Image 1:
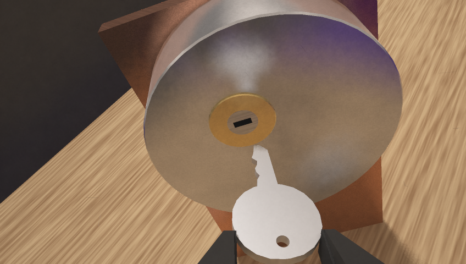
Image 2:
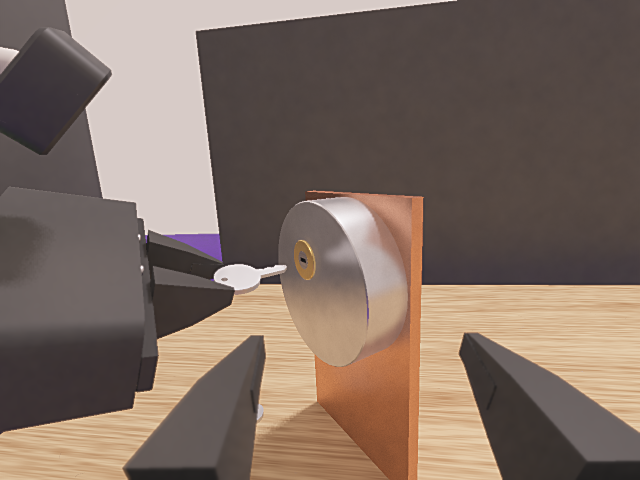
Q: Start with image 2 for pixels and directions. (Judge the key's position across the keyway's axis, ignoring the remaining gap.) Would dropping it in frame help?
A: No
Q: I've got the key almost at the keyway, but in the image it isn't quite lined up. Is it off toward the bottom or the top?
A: bottom
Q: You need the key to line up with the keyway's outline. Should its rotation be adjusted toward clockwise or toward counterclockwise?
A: It should be adjusted toward counterclockwise.
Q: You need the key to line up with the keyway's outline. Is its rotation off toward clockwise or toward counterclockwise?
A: It's off toward clockwise.
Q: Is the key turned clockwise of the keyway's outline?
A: Yes.
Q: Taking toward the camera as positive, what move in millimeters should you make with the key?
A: -2.9 mm
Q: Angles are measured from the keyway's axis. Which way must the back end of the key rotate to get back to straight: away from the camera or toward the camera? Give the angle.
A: Away from the camera, 3°
